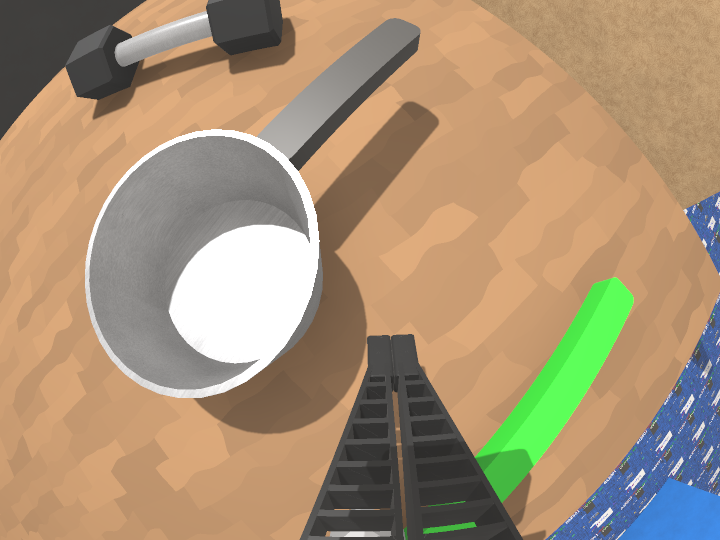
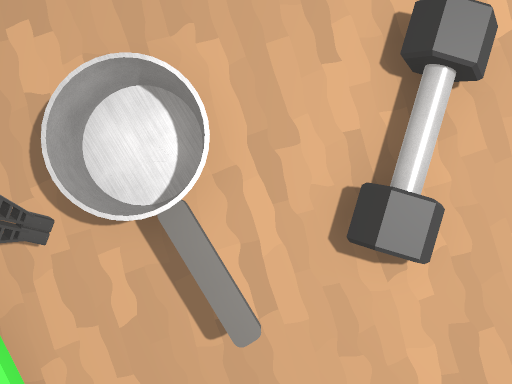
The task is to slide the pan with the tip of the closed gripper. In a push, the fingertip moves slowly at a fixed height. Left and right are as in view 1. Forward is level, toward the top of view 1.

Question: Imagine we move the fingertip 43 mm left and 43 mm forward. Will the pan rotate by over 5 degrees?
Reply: Yes.

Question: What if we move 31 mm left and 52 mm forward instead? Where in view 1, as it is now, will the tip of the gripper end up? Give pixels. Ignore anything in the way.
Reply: (322, 231)

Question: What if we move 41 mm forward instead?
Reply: (389, 254)
